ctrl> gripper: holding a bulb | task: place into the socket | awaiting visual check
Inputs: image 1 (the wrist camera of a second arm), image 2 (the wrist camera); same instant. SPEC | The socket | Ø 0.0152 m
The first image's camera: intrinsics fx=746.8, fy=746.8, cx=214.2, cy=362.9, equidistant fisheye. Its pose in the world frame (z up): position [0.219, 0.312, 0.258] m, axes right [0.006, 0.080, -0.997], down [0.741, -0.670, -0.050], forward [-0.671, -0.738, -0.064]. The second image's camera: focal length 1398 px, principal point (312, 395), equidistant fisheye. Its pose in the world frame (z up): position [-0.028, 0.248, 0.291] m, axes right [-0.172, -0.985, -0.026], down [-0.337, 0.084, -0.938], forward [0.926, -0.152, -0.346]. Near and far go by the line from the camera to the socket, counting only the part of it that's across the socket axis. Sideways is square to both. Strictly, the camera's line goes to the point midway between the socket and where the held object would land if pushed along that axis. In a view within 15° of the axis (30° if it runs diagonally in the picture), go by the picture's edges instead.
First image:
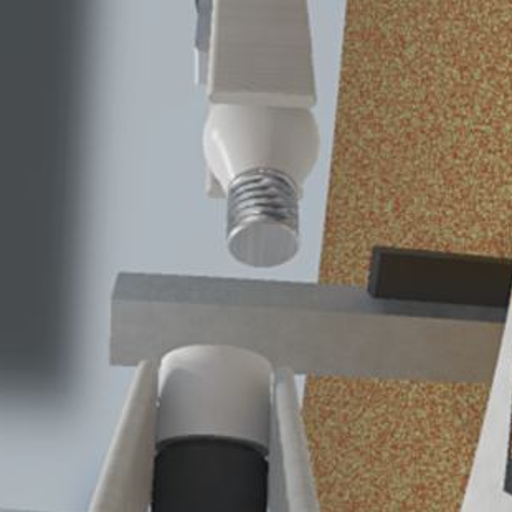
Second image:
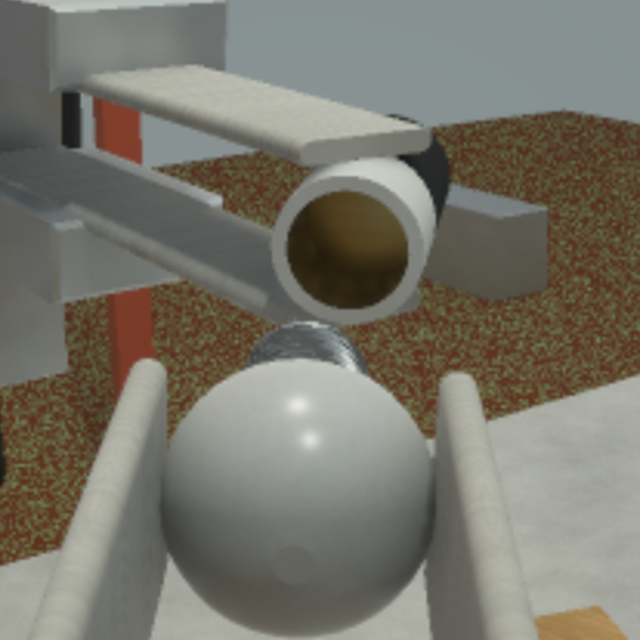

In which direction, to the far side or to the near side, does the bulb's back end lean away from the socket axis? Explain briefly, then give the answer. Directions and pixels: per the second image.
Leading end at (305, 379)
30 mm back along its center line: (298, 501)
If it were straight, that would be at (245, 502)
The difference has a component of 22.8 px to the near side
At about 9.95 px/mm, that's 22.8 / 9.95 = 2.3 mm
Its back end leans asin(2.3 / 30) = 4° that way, so its leading end points to the far side
=> Near side

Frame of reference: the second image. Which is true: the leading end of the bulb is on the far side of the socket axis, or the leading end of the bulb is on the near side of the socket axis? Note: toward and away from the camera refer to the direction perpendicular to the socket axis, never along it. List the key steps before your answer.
The second image: leading end at (305, 379), socket at (347, 251)
The first image: leading end at (263, 246), socket at (216, 367)
Let g be the gap along the axis, d the offset away from the second image's camera, and s the offset to the right in the second image
s ≈ 2.5 mm
In the second image it looks 14.3 mm out along the axis: 0.31 g + 0.95 d - 0.02 s = 14.3
In the first image it looks 22.8 mm out along the axis: 0.93 g + 0.15 d - 0.35 s = 22.8
Solving: g = 24.3 mm, d = 7.2 mm
=> Far side
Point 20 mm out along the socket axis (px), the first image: (222, 266)
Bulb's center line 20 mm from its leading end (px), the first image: (262, 171)
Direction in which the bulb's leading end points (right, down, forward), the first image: [-0.03, 0.85, -0.52]
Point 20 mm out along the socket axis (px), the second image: (319, 301)
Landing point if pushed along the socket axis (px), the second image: (340, 308)
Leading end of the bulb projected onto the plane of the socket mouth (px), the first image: (259, 368)
